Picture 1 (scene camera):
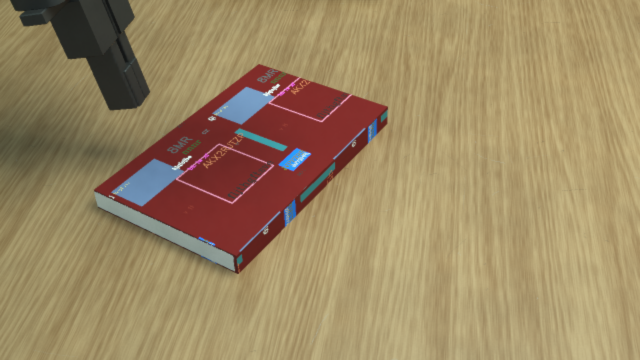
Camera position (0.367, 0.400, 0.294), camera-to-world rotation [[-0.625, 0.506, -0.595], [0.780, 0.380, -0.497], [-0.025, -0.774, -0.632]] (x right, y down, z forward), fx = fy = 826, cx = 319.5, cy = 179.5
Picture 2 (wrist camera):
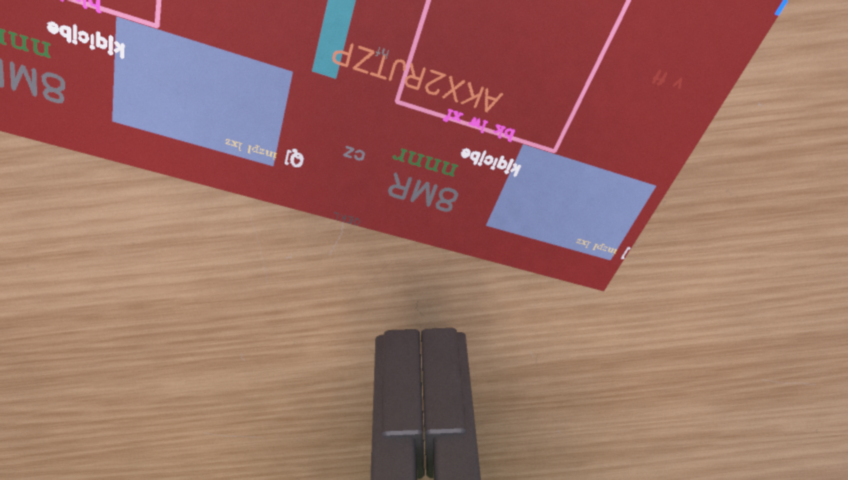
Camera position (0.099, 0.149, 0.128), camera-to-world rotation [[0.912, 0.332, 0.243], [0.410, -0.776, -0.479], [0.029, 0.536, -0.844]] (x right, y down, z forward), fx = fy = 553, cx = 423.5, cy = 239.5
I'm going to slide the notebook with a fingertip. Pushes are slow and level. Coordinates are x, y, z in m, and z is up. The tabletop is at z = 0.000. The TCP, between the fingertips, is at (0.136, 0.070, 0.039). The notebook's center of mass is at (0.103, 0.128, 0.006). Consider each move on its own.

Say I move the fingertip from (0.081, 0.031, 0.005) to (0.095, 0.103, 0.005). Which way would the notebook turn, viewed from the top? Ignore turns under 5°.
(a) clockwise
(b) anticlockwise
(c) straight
c

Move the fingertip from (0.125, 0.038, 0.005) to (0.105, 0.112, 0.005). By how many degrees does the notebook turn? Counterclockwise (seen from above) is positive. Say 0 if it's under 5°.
0

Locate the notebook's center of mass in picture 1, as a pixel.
(250, 154)

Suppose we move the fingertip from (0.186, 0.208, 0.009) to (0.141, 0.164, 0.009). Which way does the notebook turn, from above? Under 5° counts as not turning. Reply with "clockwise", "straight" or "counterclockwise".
clockwise

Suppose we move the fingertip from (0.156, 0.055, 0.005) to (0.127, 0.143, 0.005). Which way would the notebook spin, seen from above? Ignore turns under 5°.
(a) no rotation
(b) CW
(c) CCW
c

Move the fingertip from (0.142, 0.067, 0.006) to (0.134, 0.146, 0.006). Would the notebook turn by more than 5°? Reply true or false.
true

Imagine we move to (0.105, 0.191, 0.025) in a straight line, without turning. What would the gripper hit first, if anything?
Nothing

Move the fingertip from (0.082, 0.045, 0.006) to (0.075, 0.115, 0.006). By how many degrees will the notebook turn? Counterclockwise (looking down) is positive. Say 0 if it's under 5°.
-22

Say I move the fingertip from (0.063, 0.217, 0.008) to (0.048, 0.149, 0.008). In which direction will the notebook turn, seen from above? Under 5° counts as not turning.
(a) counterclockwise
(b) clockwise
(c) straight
a

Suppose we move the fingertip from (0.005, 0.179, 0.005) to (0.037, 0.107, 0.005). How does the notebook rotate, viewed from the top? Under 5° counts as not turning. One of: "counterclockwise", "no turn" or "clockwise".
counterclockwise

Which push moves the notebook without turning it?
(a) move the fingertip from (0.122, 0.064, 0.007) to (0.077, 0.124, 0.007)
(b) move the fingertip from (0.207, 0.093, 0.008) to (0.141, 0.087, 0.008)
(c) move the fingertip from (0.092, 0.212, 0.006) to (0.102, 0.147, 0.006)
(c)
